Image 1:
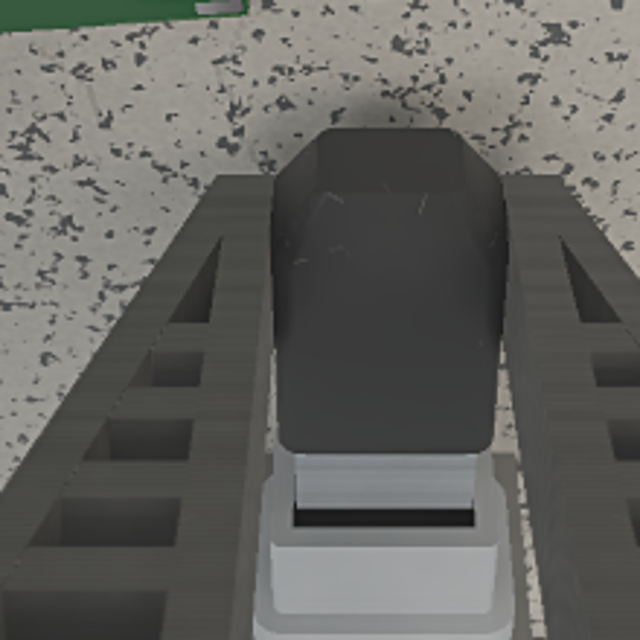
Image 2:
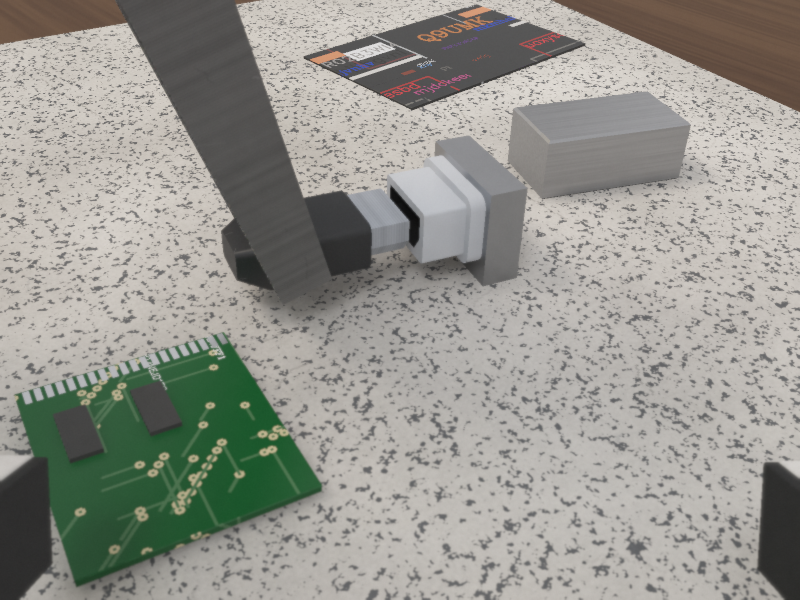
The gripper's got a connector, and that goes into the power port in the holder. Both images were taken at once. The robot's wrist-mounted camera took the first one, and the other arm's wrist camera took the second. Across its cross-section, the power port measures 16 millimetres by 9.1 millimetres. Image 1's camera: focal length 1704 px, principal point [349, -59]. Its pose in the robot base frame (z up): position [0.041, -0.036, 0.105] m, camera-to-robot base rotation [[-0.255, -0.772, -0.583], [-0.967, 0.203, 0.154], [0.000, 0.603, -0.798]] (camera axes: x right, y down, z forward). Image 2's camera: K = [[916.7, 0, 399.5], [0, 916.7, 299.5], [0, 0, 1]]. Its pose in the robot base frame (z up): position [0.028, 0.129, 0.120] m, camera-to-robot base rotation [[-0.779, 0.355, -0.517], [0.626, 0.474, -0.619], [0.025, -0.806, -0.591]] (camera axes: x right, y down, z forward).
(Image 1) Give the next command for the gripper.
It's lined up and straight, so slide it straight in.
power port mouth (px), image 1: [383, 483]
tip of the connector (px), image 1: [383, 468]
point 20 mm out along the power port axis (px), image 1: [386, 335]
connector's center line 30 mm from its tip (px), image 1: [388, 232]
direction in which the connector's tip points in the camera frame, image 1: [0.00, 0.80, 0.60]
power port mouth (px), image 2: [404, 218]
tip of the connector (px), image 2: [395, 220]
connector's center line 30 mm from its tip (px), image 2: [265, 247]
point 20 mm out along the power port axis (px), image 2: [319, 236]
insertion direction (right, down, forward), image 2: [0.91, -0.22, 0.34]
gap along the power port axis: 2 mm
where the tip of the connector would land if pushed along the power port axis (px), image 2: [404, 218]
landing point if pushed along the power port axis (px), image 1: [383, 483]
